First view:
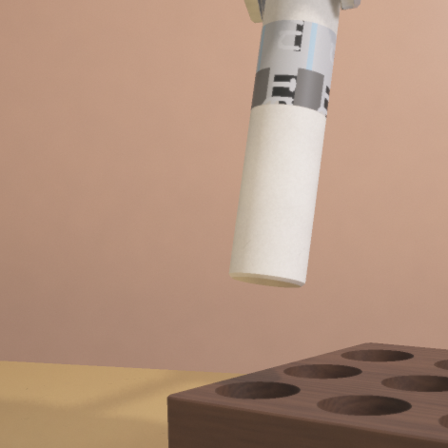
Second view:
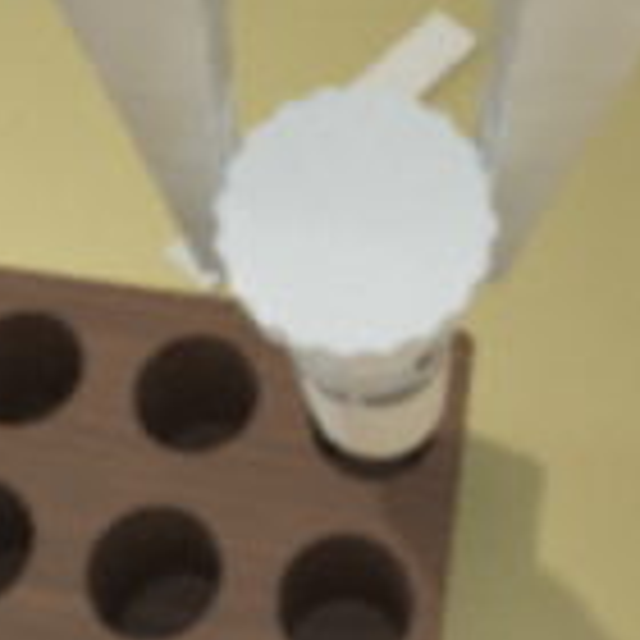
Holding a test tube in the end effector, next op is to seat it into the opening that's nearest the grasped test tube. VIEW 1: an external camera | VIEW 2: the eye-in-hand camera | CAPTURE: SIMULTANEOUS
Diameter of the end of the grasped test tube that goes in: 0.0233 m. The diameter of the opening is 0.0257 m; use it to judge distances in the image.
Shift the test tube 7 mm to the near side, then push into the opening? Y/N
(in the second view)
No. That move goes the wrong way. Tilt the test tube's rear end 14° to the far side, pivoting on its tip. Move the test tube 7 mm to the far side. Then guide it straight in.
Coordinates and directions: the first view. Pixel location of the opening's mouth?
(257,390)
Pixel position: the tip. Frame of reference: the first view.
(266,282)
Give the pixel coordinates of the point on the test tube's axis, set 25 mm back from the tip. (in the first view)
(276,201)
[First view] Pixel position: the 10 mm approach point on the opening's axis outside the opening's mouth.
(256,357)
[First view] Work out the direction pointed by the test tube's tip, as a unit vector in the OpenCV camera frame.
[-0.14, 0.99, -0.10]
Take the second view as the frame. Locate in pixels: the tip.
(378,389)
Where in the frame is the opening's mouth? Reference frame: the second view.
(373,418)
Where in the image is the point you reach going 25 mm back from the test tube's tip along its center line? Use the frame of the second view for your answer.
(374,362)
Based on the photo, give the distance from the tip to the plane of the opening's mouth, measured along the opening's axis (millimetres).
32
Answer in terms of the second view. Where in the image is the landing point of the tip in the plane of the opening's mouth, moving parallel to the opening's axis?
(374,454)
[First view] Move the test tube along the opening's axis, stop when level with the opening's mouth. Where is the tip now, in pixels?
(268,385)
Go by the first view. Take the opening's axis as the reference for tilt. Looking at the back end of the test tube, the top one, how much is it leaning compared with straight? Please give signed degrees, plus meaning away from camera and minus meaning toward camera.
+11°
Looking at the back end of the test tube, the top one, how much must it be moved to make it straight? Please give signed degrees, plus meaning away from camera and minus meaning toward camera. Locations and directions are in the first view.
-11°
